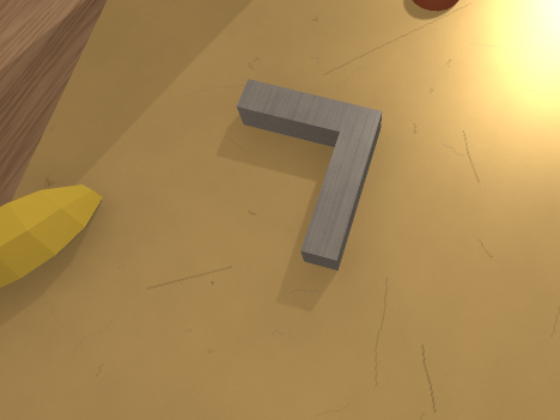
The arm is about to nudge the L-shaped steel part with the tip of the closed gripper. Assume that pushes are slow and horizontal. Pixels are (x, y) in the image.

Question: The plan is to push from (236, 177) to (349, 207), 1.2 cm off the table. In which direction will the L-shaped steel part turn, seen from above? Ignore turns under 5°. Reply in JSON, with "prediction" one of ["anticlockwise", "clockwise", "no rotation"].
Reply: {"prediction": "anticlockwise"}
